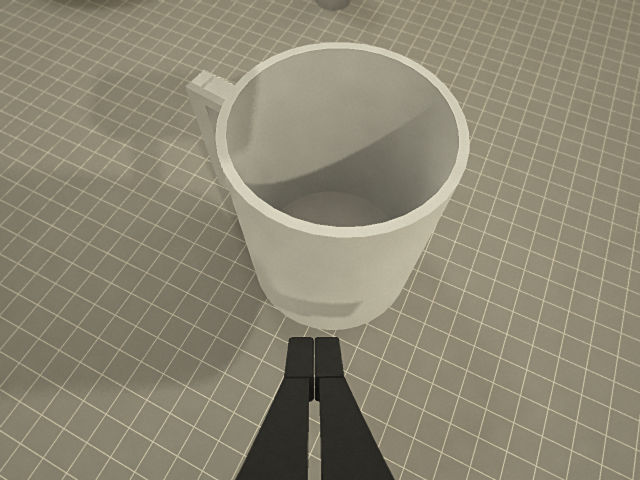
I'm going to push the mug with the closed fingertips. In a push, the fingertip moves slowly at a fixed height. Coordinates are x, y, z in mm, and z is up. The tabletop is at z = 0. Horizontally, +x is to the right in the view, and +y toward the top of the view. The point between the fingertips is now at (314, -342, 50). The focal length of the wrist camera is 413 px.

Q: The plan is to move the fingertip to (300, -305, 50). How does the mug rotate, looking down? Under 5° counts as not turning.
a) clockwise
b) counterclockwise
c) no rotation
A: a

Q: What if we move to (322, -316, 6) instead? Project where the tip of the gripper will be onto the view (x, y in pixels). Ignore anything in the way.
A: (330, 316)

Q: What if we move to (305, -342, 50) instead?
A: (290, 348)

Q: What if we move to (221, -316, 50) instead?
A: (85, 285)

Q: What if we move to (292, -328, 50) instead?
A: (257, 313)

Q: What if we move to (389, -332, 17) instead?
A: (475, 343)

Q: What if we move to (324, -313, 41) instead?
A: (336, 285)

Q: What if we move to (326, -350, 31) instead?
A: (342, 378)
